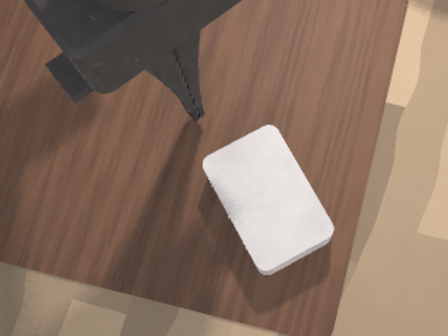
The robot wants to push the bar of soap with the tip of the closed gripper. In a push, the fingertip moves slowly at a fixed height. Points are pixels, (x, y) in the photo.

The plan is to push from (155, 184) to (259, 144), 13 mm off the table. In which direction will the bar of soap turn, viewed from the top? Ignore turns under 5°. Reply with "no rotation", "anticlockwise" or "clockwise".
clockwise

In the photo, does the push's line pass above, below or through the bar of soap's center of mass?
Above it

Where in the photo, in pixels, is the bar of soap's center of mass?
(268, 200)

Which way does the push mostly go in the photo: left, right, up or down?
right
